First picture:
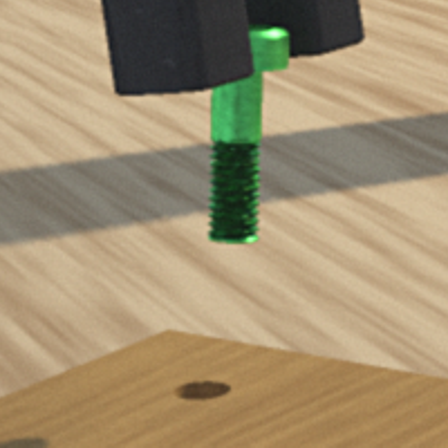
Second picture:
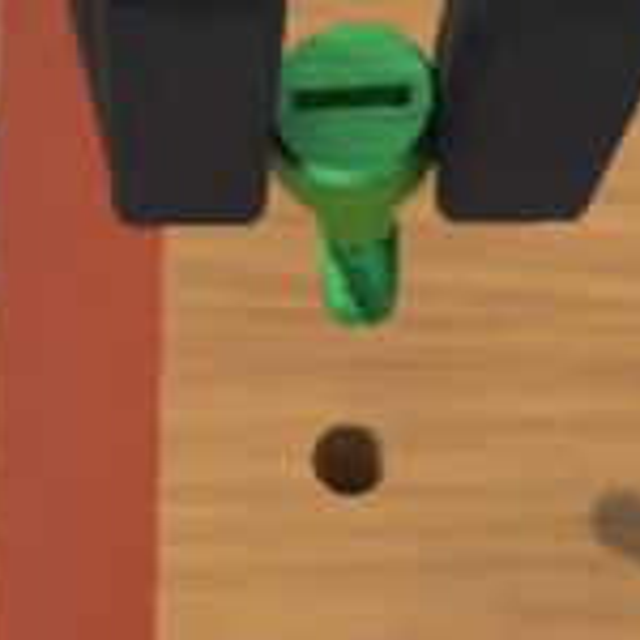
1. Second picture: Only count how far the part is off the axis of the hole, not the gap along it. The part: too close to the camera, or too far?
Too far
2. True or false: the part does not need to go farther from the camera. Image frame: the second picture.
True
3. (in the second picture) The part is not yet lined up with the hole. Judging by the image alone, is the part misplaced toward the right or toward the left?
Toward the left
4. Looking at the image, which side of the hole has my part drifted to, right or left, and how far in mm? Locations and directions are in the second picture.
Left, 1.8 mm
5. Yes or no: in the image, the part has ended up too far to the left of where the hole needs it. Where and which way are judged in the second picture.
Yes
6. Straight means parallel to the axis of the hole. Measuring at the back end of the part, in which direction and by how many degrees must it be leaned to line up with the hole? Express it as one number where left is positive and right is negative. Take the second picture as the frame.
-7°
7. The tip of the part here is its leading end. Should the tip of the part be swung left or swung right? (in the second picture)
It should be swung left.
